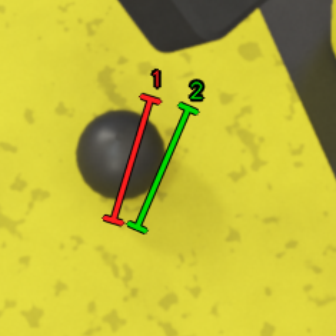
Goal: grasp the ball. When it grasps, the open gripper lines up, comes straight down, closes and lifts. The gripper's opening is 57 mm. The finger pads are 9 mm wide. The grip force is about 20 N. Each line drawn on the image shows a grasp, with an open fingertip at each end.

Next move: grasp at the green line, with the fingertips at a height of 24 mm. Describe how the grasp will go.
A finger catches its edge, and pushes it aside.
